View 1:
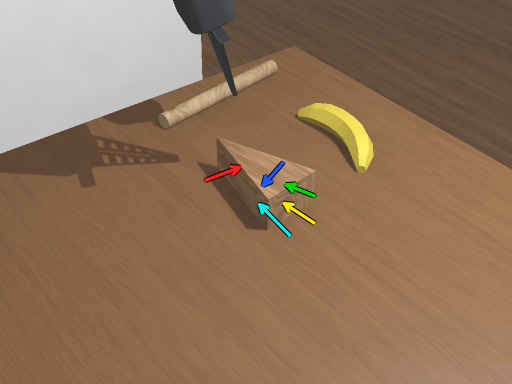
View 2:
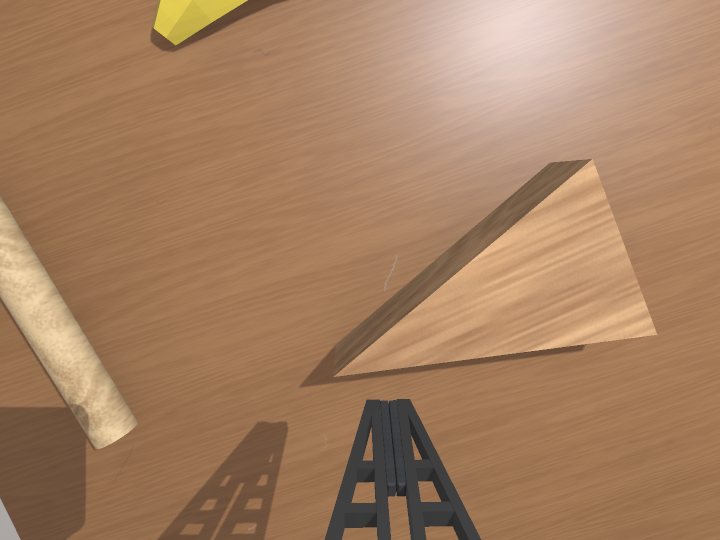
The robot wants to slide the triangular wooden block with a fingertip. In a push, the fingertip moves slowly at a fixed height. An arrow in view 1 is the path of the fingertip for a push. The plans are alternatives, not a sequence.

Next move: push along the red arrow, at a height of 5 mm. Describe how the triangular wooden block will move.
It slides, and turns clockwise by about 15° (seen from above).

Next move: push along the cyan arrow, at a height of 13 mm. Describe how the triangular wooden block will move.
It slides, and turns clockwise by about 25° (seen from above).
